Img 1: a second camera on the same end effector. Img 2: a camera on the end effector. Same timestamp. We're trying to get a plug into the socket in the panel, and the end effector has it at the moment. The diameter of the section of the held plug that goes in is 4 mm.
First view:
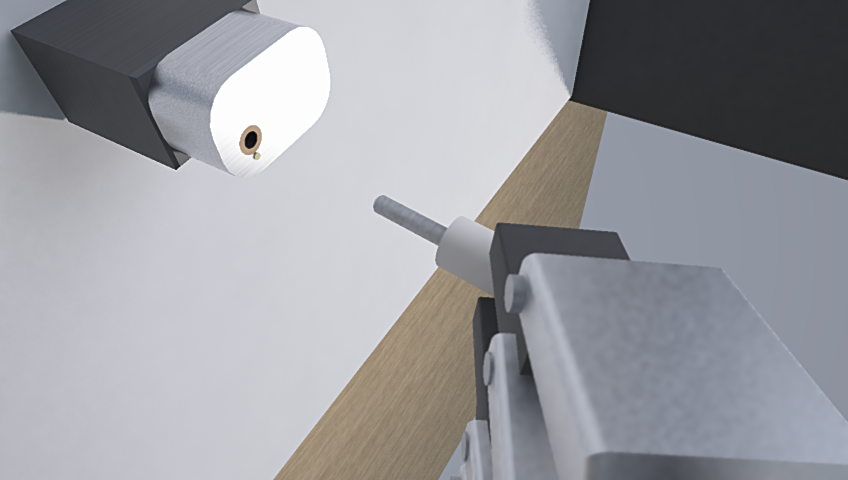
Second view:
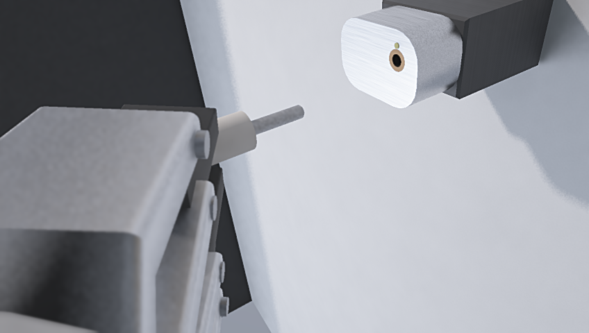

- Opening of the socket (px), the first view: [250, 139]
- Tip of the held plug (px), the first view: [377, 202]
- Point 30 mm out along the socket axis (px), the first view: [353, 180]
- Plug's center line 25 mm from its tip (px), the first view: [481, 257]
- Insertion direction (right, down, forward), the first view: [-0.86, -0.36, 0.37]
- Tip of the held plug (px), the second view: [301, 110]
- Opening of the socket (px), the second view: [396, 60]
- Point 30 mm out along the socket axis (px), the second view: [320, 88]
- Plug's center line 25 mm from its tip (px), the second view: [222, 138]
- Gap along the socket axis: 39.9 mm
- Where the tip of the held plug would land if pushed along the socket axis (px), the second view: [406, 71]
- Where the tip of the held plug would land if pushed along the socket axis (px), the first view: [233, 144]
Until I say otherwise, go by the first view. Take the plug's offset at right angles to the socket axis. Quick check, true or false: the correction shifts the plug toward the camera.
False
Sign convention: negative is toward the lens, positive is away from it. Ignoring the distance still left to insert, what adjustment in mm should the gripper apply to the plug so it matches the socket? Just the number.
4.8
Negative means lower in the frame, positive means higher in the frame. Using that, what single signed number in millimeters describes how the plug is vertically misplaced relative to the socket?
-2.4 mm
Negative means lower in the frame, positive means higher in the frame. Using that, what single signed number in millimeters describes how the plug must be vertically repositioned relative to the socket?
+2.4 mm
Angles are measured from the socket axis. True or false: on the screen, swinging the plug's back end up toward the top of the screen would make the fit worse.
False
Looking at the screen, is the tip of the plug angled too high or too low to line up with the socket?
Too high
